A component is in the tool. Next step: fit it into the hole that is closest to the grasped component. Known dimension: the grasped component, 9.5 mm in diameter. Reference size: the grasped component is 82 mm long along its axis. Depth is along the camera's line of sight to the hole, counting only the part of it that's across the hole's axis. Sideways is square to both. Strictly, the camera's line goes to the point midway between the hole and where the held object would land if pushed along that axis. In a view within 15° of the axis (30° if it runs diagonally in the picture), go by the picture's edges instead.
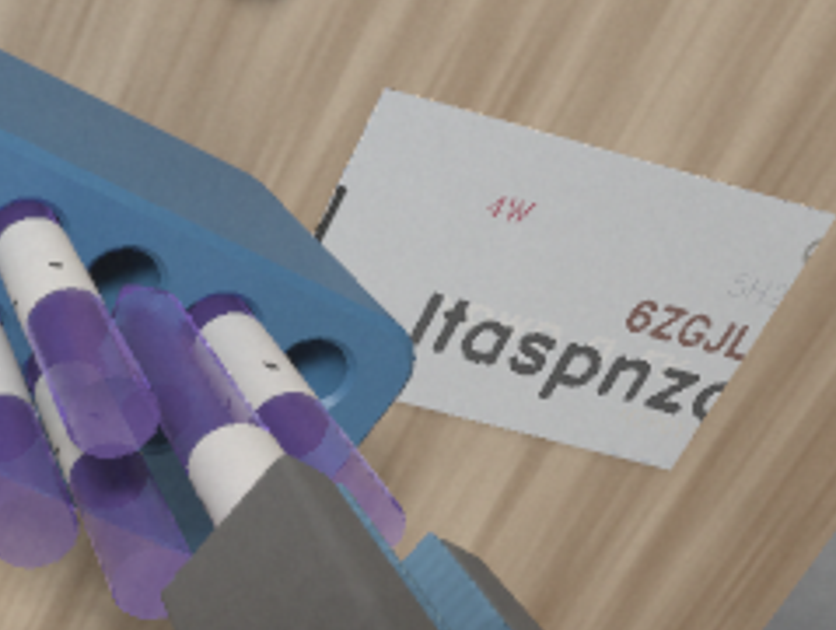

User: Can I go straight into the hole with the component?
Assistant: Yes. It's lined up and straight, so guide it straight in.
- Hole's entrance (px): (124, 286)
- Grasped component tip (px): (128, 292)
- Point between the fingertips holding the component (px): (321, 580)
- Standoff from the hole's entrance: 2.2 mm
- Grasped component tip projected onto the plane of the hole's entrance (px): (124, 285)
